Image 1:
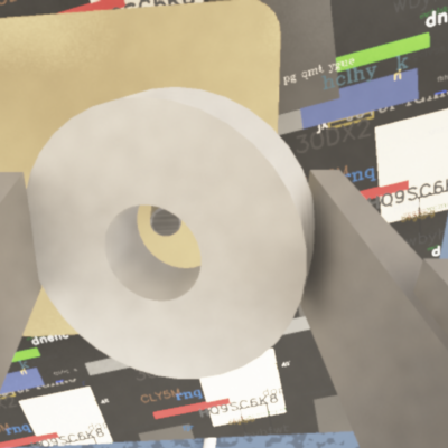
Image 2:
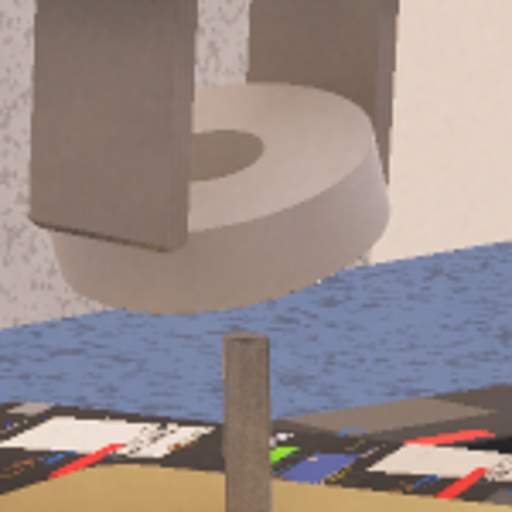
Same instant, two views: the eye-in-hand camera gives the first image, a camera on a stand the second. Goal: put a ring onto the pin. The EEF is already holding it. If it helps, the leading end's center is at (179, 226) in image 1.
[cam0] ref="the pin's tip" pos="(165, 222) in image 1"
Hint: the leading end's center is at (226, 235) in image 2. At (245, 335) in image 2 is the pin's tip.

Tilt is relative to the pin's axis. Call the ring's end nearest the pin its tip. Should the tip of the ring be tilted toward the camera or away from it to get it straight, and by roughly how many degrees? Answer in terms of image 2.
Toward the camera, 18°
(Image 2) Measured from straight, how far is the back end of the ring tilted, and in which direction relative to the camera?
18°, toward the camera
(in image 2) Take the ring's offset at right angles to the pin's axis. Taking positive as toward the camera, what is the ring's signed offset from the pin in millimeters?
-4.7 mm
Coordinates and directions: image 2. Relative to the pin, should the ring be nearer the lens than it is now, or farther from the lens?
Nearer
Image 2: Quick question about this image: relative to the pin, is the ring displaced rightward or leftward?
It's displaced leftward.
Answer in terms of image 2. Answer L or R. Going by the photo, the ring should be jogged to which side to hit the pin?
R
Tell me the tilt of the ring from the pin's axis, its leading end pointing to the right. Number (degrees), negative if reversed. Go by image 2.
+11
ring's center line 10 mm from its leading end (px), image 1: (158, 247)
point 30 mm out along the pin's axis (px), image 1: (165, 289)
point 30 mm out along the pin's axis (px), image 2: (241, 135)
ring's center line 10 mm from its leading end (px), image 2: (211, 175)
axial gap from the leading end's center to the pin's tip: 14.4 mm
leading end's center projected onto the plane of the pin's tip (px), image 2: (228, 329)
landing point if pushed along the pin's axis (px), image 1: (177, 201)
